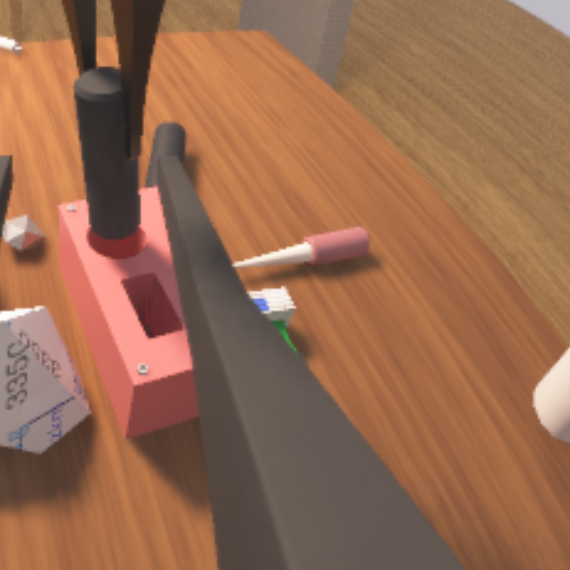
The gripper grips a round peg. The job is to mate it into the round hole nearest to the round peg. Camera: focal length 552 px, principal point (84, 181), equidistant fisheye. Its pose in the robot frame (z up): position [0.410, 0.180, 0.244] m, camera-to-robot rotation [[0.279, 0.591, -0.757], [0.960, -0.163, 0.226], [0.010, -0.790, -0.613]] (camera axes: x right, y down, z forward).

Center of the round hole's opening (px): (117, 236)
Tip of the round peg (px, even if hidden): (115, 224)
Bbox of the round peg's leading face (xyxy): [94, 209, 136, 239]
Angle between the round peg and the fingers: 1°
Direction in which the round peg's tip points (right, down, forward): [0.09, 0.74, 0.66]
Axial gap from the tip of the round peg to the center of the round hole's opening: 9.0 mm
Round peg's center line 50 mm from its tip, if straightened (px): (120, 132)
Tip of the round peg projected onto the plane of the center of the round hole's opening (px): (114, 238)
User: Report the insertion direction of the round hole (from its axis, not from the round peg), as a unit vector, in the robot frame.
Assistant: [0.00, 0.00, -1.00]
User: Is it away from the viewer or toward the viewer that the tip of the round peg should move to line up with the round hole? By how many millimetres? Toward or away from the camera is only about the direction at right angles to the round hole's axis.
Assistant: Away, 1.1 mm
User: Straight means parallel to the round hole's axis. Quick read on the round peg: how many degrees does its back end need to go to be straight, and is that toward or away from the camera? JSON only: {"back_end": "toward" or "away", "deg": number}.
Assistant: {"back_end": "away", "deg": 5}
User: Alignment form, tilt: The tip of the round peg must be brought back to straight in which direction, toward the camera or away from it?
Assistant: The tip must be brought back 5° toward the camera.
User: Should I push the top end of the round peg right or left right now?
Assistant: Right
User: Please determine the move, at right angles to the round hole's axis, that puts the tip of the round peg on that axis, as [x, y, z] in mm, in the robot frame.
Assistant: [-0.5, 1.8, 0.0]
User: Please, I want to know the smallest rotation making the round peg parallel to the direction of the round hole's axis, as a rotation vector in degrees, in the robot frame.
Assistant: [-7, -2, 0]
